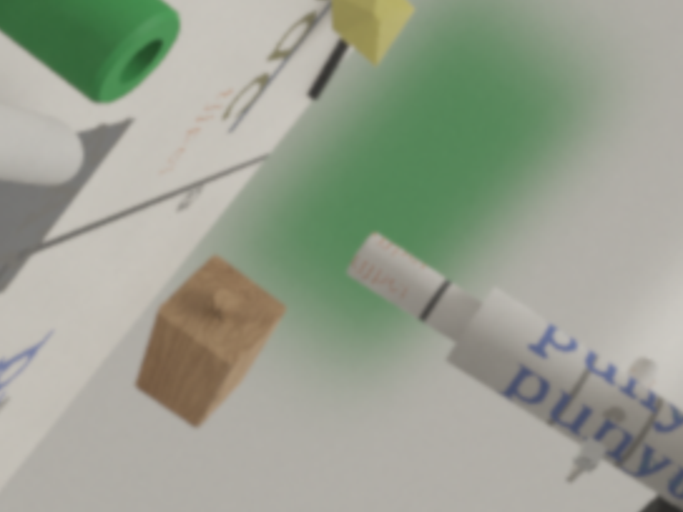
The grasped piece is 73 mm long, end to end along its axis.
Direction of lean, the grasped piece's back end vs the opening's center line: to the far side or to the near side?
Near side
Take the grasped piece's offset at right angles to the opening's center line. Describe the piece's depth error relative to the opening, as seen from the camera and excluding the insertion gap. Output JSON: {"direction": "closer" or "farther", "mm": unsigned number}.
{"direction": "closer", "mm": 1.8}
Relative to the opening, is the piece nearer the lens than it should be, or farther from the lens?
Nearer
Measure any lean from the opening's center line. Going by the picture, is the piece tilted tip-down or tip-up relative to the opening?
tip-down
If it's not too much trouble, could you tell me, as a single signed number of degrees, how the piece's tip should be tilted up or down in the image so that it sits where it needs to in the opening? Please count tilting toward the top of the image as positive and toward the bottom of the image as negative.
+6°
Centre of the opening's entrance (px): (141, 61)
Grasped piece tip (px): (360, 253)
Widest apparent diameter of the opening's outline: 61 px
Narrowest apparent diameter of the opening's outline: 18 px
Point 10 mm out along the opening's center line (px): (271, 165)
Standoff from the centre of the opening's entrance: 1.82 cm
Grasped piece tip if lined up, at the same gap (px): (370, 244)
